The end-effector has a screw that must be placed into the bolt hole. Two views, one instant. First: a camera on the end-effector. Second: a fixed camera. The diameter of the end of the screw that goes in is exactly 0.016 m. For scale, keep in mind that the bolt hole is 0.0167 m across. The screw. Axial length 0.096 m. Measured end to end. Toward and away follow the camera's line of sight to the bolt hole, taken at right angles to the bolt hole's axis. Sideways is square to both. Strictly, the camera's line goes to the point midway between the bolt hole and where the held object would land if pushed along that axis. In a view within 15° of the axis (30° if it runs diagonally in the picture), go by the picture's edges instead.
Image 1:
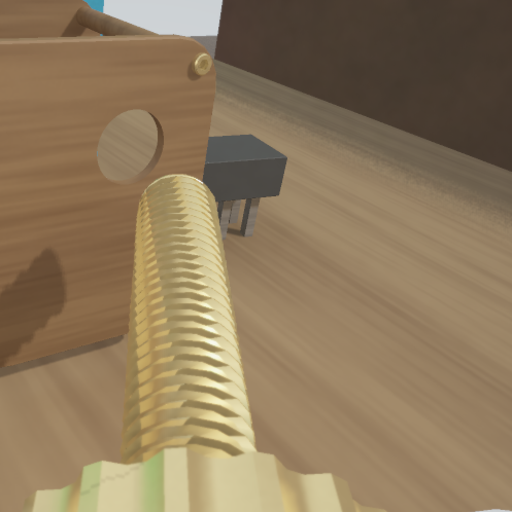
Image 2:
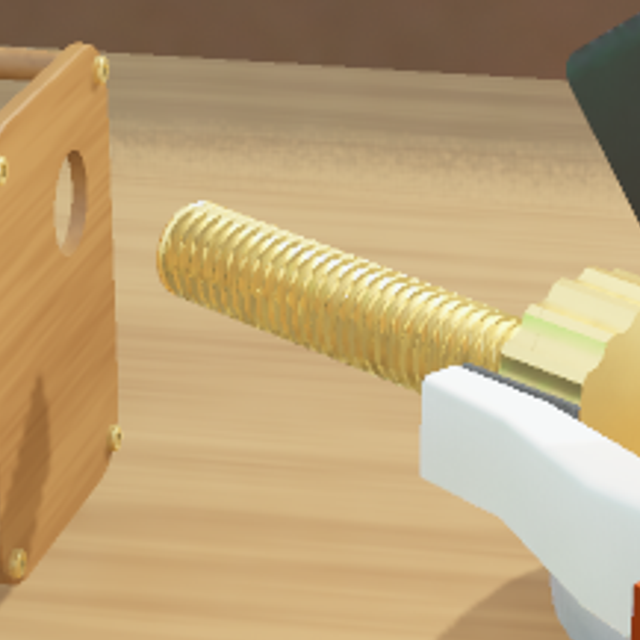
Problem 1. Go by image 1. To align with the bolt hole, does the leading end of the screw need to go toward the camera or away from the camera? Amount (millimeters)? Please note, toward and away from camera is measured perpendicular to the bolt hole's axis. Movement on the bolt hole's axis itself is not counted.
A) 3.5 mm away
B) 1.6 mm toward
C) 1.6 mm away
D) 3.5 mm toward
D
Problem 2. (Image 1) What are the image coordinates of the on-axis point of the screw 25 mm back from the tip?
(179, 274)
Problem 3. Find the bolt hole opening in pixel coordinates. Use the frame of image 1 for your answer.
(131, 148)
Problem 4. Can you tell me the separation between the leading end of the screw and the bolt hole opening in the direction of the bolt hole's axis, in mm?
19.2 mm
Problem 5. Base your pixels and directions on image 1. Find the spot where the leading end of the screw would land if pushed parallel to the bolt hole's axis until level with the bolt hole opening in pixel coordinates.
(129, 174)
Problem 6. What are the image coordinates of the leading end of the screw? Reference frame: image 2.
(191, 248)
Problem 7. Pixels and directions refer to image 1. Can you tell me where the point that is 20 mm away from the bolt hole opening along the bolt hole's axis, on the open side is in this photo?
(182, 182)
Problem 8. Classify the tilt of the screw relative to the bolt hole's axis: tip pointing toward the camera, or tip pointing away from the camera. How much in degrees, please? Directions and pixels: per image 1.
away, 26°
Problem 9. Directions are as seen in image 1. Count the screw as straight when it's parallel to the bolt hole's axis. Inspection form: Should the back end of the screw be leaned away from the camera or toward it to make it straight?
The back end should be leaned 26° away from the camera.
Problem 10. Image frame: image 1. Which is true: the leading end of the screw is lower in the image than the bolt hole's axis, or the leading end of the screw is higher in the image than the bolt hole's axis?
lower
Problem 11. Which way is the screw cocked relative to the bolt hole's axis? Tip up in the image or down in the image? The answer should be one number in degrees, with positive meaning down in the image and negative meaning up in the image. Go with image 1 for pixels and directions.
-19
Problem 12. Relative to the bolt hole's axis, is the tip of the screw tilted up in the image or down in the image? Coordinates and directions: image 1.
up
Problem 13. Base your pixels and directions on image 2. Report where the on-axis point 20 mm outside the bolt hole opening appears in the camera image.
(194, 212)
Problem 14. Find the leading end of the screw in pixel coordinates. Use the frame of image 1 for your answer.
(176, 208)
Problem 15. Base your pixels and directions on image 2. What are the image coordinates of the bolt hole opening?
(71, 203)
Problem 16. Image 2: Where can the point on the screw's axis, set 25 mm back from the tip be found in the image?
(302, 291)
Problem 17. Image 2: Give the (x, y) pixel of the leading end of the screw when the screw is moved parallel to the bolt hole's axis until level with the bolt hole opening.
(72, 239)
